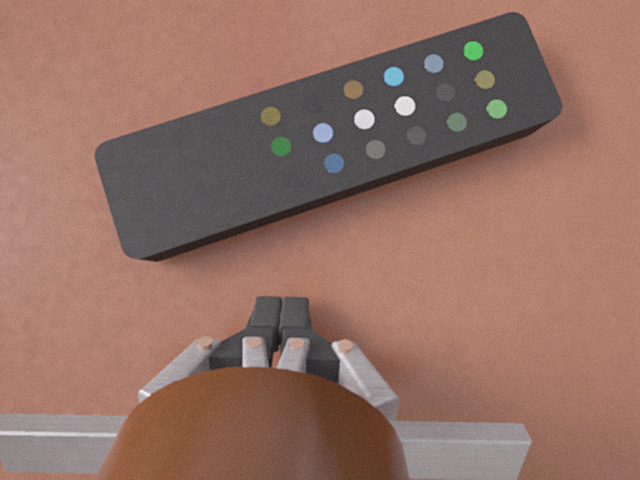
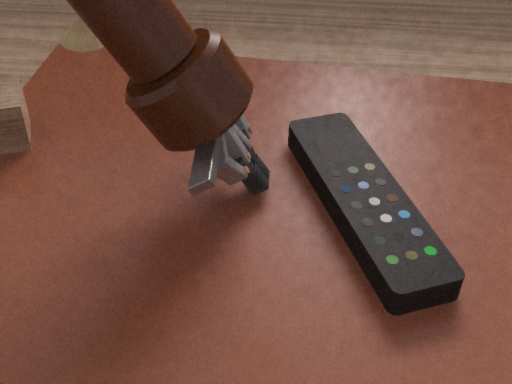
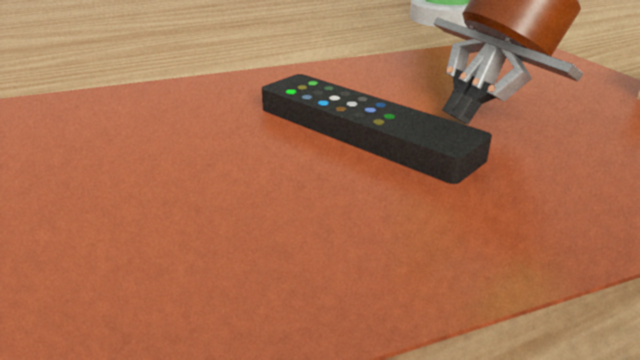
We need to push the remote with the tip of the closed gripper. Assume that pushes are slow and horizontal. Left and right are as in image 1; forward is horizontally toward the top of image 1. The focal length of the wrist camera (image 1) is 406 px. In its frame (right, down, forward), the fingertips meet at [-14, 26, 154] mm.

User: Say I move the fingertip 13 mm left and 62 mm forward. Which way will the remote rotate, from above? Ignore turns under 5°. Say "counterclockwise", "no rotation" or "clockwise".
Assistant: clockwise
